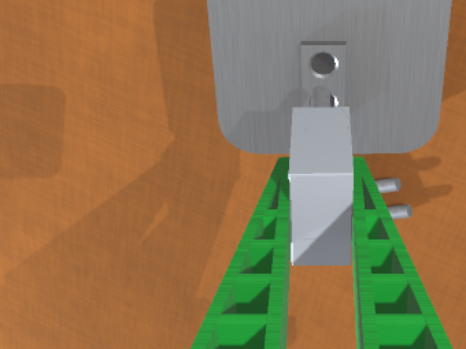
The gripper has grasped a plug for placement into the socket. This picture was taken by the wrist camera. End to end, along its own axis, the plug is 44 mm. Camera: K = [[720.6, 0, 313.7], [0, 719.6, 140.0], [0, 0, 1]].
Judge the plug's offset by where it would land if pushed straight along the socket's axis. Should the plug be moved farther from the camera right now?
No

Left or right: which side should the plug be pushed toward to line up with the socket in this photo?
right

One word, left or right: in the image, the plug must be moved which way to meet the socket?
right

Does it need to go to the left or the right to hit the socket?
right
